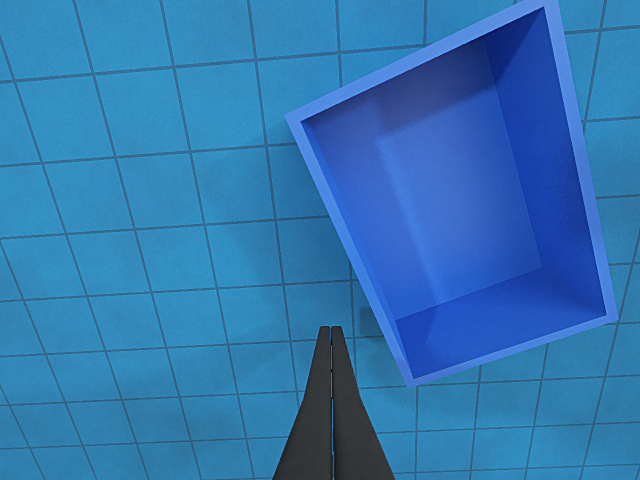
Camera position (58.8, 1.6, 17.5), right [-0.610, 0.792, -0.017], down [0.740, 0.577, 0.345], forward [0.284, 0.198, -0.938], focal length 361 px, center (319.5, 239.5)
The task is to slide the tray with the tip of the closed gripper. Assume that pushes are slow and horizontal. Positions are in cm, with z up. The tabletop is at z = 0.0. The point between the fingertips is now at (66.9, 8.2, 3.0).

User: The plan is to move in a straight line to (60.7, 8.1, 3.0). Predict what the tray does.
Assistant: It slides along with almost no turn.

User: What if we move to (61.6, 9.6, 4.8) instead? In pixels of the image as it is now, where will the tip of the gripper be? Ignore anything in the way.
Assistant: (441, 298)

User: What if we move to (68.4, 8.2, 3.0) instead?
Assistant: (312, 360)
